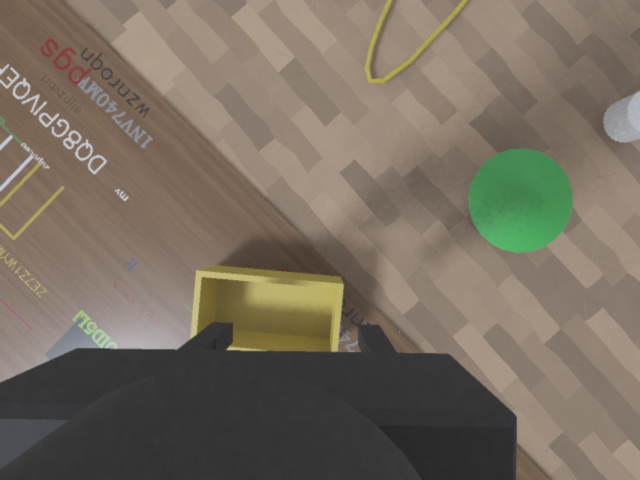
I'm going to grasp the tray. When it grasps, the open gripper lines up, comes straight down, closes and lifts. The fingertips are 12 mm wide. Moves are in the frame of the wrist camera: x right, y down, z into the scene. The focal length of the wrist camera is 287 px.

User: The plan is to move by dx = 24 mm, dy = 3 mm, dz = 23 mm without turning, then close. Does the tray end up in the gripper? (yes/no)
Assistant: no

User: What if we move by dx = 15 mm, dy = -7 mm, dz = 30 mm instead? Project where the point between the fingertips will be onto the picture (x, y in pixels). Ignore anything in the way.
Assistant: (320, 308)

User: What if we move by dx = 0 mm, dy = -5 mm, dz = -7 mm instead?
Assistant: (294, 329)

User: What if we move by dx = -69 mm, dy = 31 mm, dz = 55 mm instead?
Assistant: (213, 350)

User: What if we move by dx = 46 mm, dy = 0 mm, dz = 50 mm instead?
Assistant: (361, 312)
